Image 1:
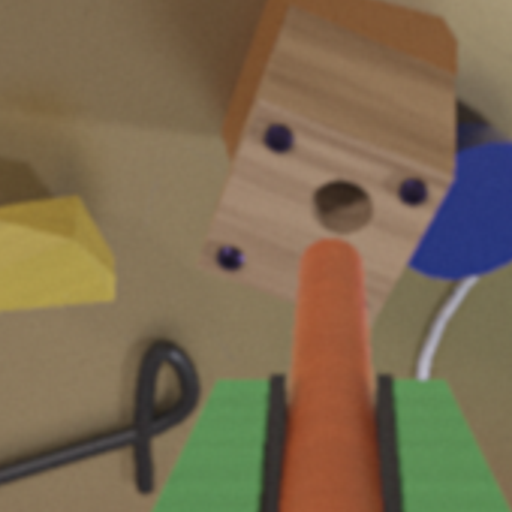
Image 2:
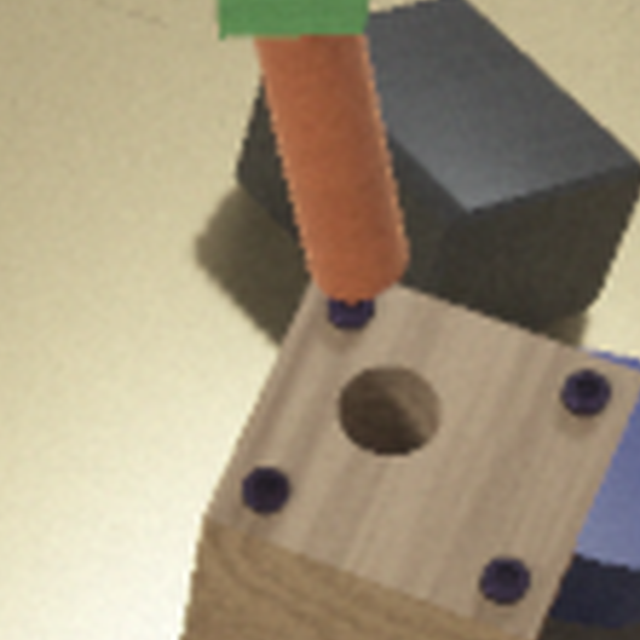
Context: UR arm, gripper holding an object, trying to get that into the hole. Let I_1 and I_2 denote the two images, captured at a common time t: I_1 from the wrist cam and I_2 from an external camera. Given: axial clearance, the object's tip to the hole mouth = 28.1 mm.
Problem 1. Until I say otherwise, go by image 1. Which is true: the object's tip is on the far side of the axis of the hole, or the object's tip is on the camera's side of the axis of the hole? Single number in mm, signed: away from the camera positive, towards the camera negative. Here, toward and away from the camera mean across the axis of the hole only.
-7.1

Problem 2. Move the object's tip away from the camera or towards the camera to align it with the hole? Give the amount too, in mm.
Away, 7.1 mm

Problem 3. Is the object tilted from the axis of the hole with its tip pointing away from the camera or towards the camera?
Away

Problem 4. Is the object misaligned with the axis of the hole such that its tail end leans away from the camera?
No

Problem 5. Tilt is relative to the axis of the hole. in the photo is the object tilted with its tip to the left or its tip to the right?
left
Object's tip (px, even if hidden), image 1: [331, 265]
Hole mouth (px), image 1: [341, 207]
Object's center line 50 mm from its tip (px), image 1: [331, 414]
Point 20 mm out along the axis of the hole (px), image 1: [331, 270]
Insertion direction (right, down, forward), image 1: [0.10, -0.65, 0.75]
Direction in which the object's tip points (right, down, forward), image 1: [0.00, -0.43, 0.90]
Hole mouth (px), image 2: [389, 410]
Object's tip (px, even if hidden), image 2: [360, 269]
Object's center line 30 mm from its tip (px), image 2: [318, 83]
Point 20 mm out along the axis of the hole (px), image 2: [415, 318]
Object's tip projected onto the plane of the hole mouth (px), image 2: [327, 403]
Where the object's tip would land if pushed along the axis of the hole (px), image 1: [346, 174]

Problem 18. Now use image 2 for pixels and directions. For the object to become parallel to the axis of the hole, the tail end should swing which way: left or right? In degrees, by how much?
Right, 16 degrees
